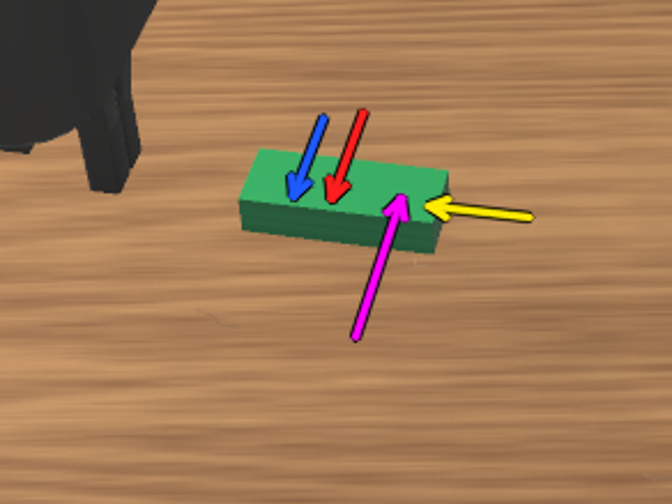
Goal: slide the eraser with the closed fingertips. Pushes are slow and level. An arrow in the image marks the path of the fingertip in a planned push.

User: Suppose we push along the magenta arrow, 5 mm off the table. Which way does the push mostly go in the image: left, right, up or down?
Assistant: up

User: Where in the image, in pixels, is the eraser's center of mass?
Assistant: (345, 200)

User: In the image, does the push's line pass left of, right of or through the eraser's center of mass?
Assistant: Right of it

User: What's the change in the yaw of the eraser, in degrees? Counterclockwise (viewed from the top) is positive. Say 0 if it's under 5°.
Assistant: 43
